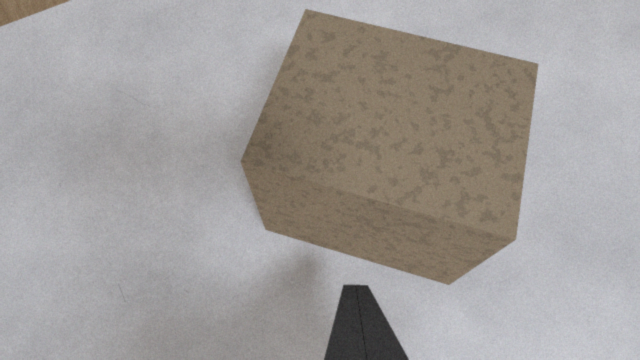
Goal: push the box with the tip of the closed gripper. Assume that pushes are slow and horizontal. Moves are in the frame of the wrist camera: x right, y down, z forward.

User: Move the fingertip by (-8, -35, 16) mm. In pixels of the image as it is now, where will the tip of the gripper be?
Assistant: (326, 176)

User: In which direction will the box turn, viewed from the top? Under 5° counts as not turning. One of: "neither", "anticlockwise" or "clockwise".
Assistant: clockwise
